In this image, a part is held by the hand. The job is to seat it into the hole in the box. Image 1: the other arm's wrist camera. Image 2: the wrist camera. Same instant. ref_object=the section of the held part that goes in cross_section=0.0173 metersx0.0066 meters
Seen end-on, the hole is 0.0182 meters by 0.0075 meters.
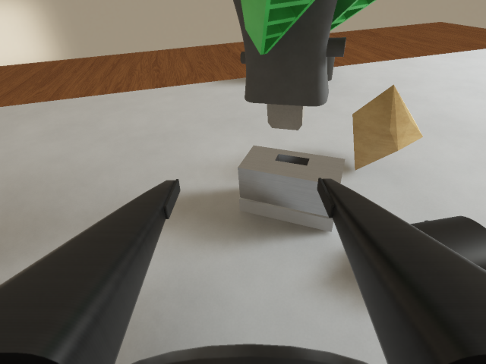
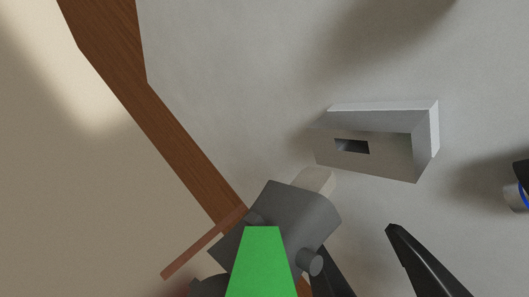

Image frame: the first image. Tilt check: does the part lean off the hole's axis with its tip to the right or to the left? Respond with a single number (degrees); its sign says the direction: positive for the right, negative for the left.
2
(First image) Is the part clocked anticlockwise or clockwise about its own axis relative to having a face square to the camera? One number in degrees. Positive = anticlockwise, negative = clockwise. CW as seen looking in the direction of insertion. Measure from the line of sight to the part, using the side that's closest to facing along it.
-12
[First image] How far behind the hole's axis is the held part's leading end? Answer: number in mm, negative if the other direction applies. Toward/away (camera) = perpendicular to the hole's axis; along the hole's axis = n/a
-1.6
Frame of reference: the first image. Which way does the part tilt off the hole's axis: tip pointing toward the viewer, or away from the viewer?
away
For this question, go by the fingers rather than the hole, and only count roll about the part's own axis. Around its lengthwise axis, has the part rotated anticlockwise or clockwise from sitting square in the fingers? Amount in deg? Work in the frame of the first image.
anticlockwise, 32 degrees
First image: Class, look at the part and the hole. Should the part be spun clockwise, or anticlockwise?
clockwise
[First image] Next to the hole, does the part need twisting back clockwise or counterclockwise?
clockwise
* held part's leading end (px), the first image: (286, 126)
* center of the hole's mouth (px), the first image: (292, 159)
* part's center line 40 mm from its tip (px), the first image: (285, 45)
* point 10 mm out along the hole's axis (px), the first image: (293, 144)
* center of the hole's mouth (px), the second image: (351, 145)
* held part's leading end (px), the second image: (322, 171)
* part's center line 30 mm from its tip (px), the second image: (285, 220)
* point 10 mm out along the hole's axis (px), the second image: (340, 156)
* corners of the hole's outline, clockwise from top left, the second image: (334, 138), (367, 140), (369, 154), (337, 150)
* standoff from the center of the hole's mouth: 21.2 mm
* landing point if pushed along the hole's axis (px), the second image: (345, 149)
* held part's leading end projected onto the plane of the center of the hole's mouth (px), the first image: (284, 160)
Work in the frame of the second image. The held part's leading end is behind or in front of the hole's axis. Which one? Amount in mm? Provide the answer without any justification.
behind, 4.5 mm
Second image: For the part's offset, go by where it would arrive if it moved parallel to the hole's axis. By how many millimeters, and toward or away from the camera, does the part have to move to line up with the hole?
4.5 mm toward the camera.
